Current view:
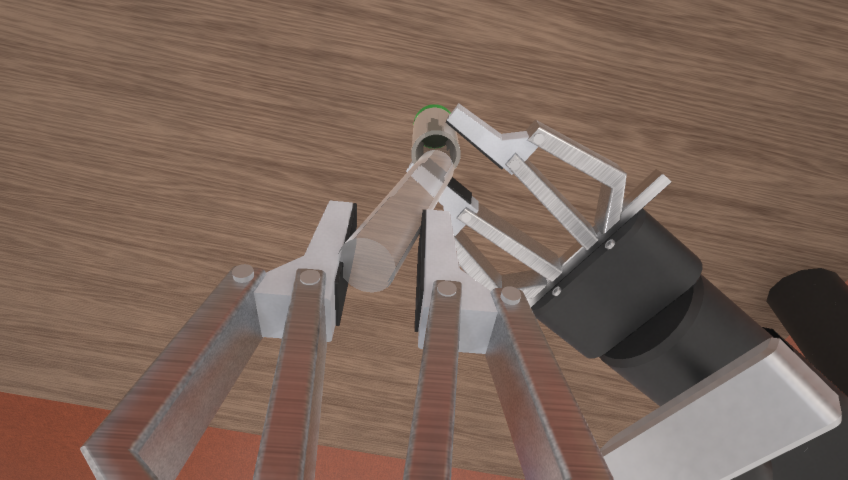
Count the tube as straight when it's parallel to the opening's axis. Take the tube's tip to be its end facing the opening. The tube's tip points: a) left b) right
b
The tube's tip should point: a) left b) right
a
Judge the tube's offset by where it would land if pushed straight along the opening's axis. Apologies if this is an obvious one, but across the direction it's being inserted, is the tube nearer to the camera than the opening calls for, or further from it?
further
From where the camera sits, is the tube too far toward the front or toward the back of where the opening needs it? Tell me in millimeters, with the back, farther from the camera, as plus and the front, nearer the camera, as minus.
+2 mm
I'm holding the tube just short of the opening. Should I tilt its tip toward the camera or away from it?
Toward the camera.
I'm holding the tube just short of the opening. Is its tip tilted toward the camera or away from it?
Away from the camera.
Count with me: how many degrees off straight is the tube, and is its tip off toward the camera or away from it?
5 degrees, away from the camera.
